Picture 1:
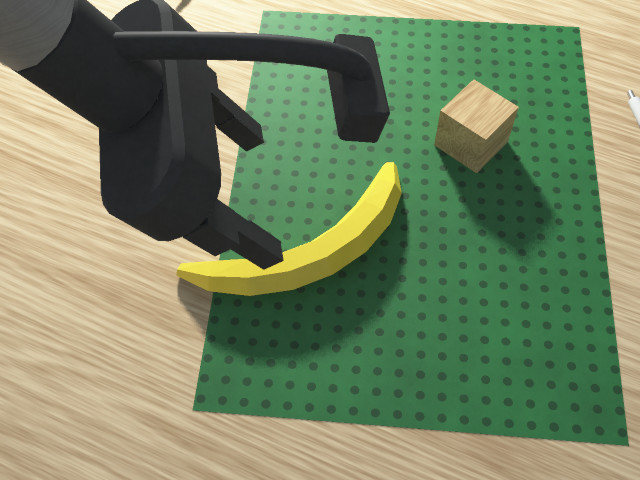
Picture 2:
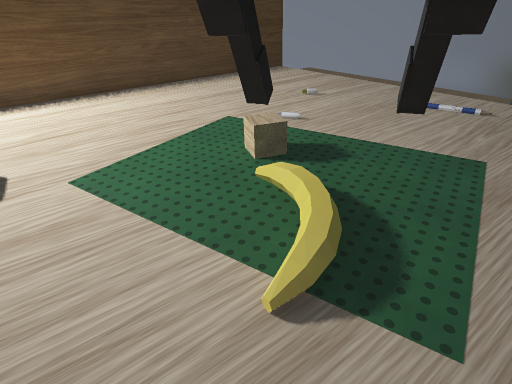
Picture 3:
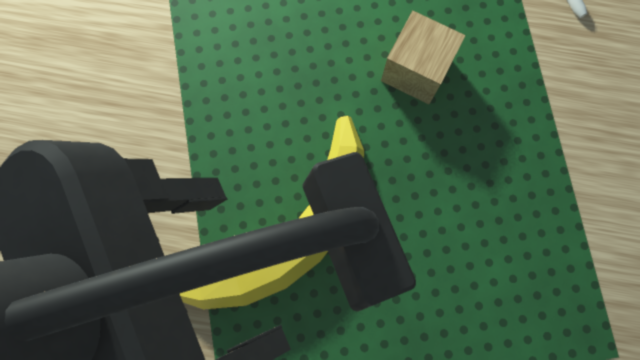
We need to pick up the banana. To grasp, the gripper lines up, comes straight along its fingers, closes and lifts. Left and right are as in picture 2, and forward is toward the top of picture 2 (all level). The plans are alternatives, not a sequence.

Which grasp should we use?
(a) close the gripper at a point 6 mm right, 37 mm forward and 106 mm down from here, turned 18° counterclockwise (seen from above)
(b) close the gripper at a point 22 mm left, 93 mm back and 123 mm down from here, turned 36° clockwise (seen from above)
(a)
